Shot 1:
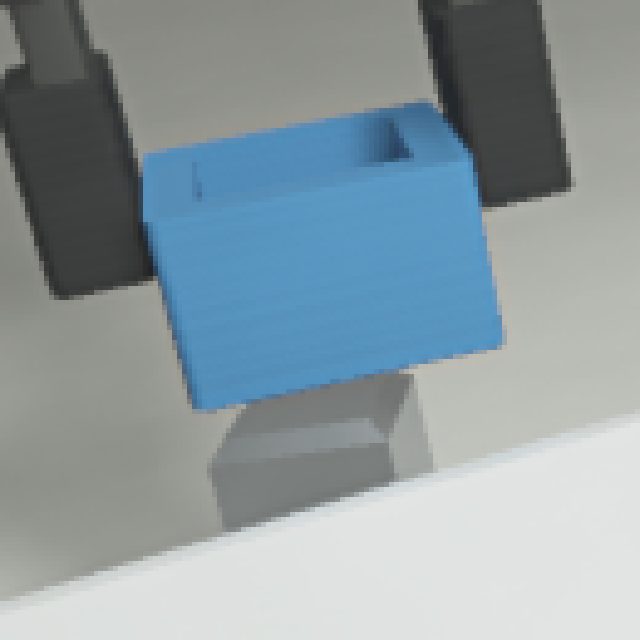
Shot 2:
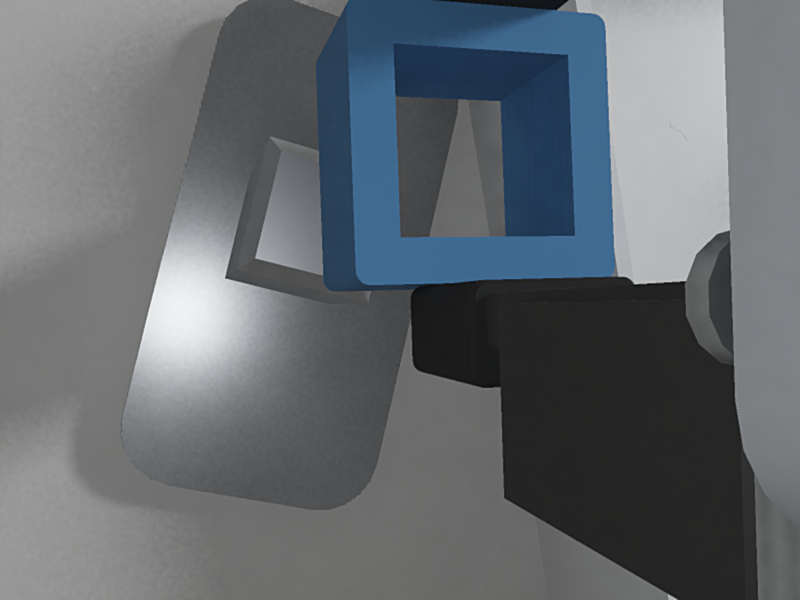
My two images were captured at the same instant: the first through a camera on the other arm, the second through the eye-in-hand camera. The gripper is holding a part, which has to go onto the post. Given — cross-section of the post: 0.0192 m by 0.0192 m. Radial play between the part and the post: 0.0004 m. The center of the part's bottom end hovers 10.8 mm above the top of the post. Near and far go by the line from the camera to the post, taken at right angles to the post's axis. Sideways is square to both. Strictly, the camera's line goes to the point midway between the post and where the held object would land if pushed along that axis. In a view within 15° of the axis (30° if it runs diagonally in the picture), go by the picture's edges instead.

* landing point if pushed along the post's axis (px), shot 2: (408, 187)
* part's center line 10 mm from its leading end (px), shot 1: (317, 239)
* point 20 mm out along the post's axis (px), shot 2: (353, 198)
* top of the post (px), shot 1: (310, 402)
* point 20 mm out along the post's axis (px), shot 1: (265, 226)
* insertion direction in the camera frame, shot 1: [0.14, 0.91, 0.40]
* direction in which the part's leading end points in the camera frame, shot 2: [-0.27, 0.02, 0.96]
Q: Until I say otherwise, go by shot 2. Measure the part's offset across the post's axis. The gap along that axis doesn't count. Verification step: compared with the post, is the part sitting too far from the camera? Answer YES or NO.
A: YES
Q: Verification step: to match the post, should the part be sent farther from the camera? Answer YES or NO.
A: NO
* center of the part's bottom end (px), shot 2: (432, 174)
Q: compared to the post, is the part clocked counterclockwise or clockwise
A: counterclockwise
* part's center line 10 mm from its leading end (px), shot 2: (459, 159)
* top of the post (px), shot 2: (322, 219)
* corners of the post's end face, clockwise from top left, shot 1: (256, 386), (390, 367), (367, 419), (225, 439)
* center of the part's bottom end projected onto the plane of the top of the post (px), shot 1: (363, 431)
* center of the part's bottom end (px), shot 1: (339, 334)
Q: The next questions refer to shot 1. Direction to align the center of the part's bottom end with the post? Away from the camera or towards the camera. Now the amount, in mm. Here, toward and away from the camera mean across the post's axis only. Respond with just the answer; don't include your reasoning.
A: 13 mm away
